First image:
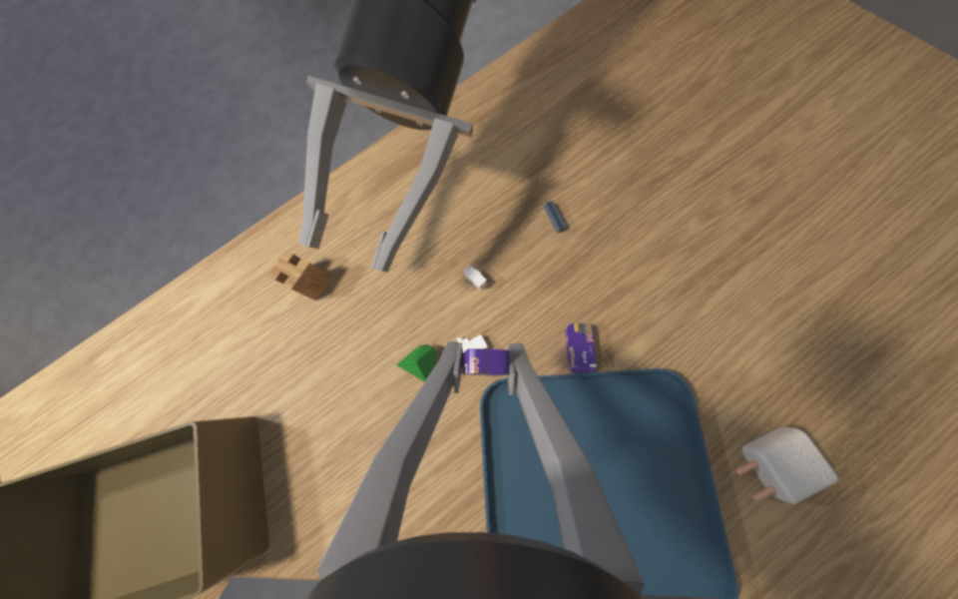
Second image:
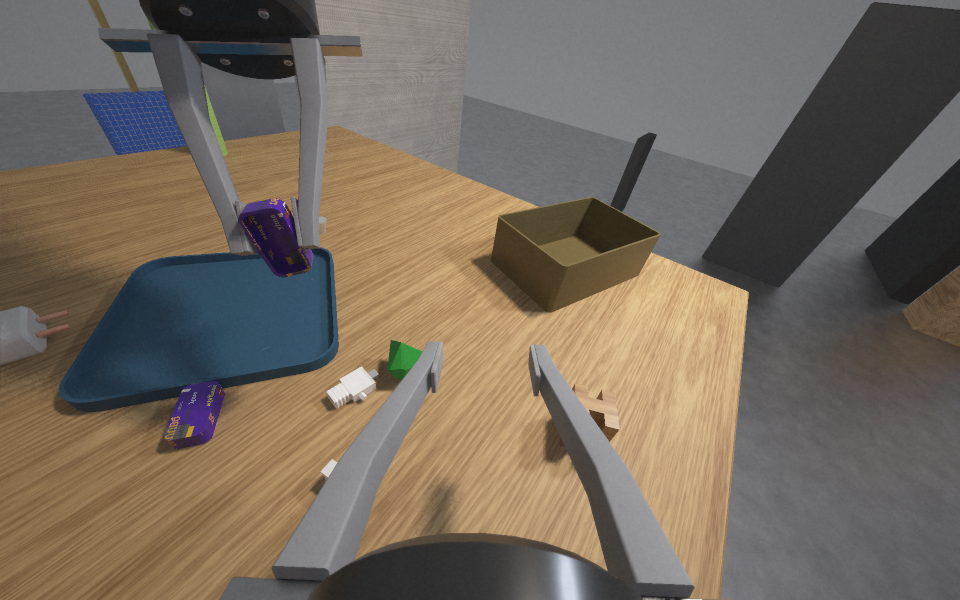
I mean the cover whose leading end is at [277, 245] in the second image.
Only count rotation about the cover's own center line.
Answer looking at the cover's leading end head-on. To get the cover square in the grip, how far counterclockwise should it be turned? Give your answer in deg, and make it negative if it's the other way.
-8
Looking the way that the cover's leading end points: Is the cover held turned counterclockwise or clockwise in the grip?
clockwise
